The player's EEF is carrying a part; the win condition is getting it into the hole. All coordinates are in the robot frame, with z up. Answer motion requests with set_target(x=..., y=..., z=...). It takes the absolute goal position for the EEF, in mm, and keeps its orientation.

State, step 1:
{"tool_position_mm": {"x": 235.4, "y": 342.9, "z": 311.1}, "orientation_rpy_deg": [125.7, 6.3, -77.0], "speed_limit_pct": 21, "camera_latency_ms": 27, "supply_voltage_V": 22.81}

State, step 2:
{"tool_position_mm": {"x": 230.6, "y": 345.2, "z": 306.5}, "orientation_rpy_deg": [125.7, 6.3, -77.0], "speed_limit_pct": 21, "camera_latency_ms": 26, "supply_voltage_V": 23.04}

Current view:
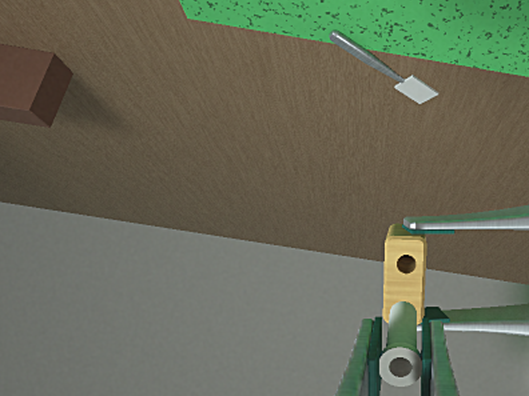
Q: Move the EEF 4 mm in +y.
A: set_target(x=230.6, y=349.2, z=306.5)
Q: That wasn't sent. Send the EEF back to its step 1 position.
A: set_target(x=235.4, y=342.9, z=311.1)
